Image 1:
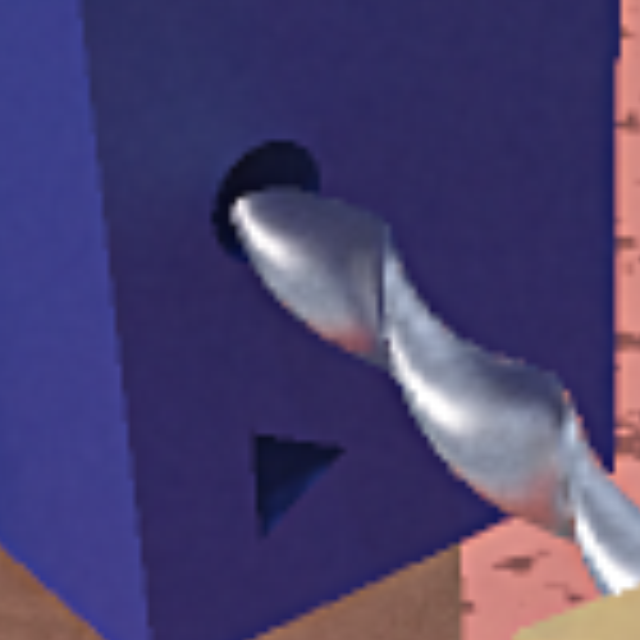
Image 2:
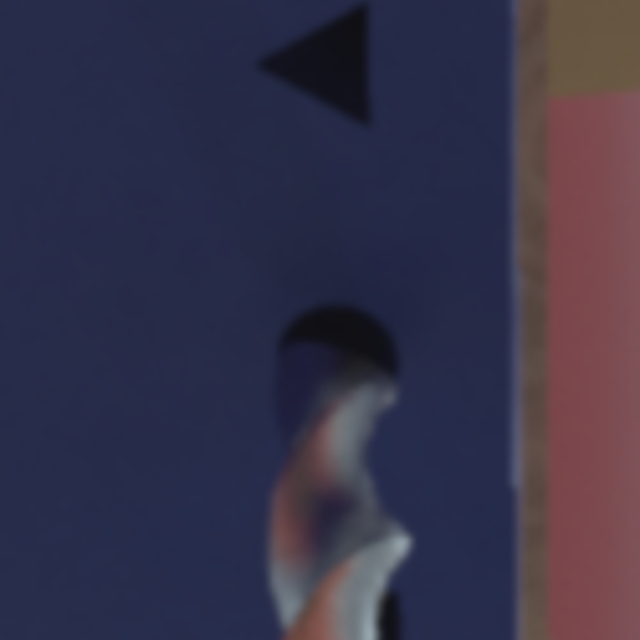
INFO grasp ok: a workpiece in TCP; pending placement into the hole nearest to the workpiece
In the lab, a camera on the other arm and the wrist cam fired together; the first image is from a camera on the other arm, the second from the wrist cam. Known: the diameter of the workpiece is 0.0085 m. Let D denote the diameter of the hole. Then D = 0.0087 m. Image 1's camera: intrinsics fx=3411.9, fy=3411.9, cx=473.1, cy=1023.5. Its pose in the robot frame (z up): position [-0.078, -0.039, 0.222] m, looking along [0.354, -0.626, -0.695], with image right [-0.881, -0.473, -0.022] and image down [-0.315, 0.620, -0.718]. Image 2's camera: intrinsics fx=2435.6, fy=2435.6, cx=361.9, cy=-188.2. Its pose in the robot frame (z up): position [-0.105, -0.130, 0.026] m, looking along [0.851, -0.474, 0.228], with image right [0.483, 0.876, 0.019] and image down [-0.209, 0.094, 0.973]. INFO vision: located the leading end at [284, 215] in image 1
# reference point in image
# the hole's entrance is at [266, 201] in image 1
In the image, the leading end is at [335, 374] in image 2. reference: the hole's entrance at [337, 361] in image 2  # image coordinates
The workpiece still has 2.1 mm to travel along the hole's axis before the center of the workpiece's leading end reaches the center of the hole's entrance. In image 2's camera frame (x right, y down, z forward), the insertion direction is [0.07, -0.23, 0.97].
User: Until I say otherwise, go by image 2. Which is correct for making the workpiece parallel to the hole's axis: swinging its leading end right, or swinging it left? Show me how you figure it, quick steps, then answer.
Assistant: Leading end at [335, 374]
30 mm back along its center line: [339, 595]
If it were straight, that would be at [292, 610]
The difference has a component of 44.0 px right
At about 17.41 px/mm, that's 44.0 / 17.41 = 2.5 mm
Its rear end leans asin(2.5 / 30) = 5° that way, so its leading end points left
So: Right
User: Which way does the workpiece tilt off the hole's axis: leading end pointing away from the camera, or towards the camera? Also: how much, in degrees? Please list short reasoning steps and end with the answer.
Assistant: Leading end at [335, 374]
30 mm back along its center line: [339, 595]
If it were straight, that would be at [292, 610]
The difference has a component of 22.8 px towards the camera
At about 15.56 px/mm, that's 22.8 / 15.56 = 1.5 mm
Its rear end leans asin(1.5 / 30) = 3° that way, so its leading end points away from the camera
So: Away, 3 deg
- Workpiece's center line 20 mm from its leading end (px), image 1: [440, 362]
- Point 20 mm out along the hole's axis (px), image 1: [445, 329]
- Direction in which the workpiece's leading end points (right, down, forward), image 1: [-0.53, -0.61, 0.60]
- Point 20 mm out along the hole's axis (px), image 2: [311, 505]
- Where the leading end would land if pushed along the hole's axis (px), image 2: [337, 361]
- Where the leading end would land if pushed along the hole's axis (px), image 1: [266, 202]
